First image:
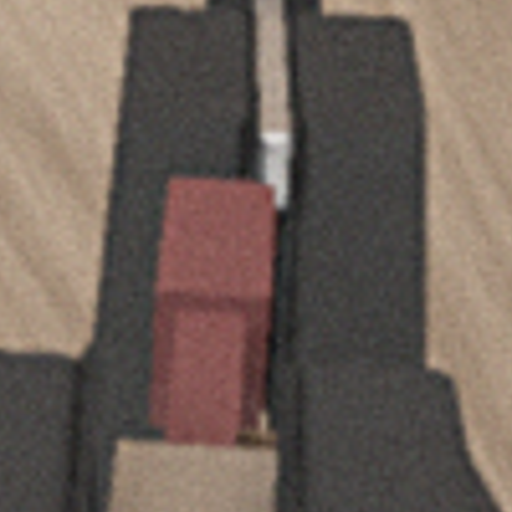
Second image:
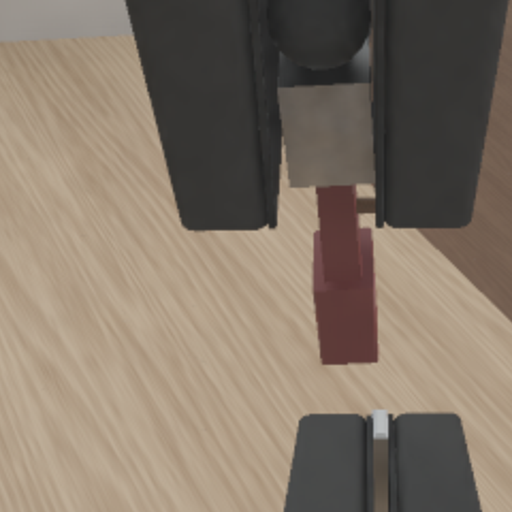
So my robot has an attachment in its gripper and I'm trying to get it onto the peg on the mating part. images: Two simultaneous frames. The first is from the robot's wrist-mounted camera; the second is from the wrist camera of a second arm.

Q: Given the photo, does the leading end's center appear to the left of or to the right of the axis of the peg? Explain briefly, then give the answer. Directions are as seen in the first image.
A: Leading end at [220, 245], peg at [273, 173]
Gap along the axis ≈ 12.8 mm
Pushed straight on, it lands at [220, 162]
Its miss has a component of 52.8 px to the left
Scale that way ≈ 14.84 px/mm
Offset = 52.8 / 14.84 = 3.6 mm
Answer: left

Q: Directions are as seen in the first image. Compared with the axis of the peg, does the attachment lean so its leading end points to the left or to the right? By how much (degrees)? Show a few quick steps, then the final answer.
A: Leading end at [220, 245]
20 mm back along its center line: [201, 447]
If it were straight, that would be at [220, 399]
The difference has a component of 21.0 px to the left
At about 17.56 px/mm, that's 21.0 / 17.56 = 1.2 mm
Its rear end leans asin(1.2 / 20) = 3° that way, so its leading end points to the right
Answer: right, 3°

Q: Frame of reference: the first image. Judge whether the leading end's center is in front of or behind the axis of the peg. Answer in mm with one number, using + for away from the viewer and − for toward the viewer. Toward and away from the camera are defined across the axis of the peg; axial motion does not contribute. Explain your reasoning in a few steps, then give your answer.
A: The first image: leading end at [220, 245], peg at [273, 173]
The second image: leading end at [349, 334], peg at [380, 421]
Let g be the gap along the axis, d the offset away from the first image's camera, and s the offset to the right in the first image
s ≈ -3.6 mm
In the first image it looks 4.4 mm out along the axis: 0.41 g + 0.91 d + 0.02 s = 4.4
In the second image it looks 10.3 mm out along the axis: 0.77 g - 0.64 d + 0.06 s = 10.3
Solving: g = 12.9 mm, d = -0.9 mm
Answer: -0.9

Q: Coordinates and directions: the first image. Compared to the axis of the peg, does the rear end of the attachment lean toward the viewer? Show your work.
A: Leading end at [220, 245]
20 mm back along its center line: [201, 447]
If it were straight, that would be at [220, 399]
The difference has a component of 50.5 px away from the viewer
At about 15.33 px/mm, that's 50.5 / 15.33 = 3.3 mm
Its rear end leans asin(3.3 / 20) = 9° that way, so its leading end points toward the viewer
Answer: no

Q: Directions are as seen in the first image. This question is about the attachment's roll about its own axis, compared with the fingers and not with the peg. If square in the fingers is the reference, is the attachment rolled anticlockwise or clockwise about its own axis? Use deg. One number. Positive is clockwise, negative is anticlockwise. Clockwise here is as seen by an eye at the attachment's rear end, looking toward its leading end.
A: 0

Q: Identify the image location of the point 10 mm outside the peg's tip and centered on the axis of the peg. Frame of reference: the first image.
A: [275, 238]

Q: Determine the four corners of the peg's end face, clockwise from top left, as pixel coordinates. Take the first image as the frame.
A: [268, 142], [282, 143], [278, 204], [264, 204]

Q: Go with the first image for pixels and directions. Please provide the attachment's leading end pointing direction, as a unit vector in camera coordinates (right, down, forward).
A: [0.08, -0.56, 0.82]

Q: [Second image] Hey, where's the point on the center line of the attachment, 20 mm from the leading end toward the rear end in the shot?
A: [337, 203]

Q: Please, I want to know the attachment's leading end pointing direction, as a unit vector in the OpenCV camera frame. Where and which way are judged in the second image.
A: [0.06, 0.72, 0.69]

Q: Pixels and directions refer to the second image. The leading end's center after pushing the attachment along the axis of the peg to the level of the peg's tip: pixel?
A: [351, 417]
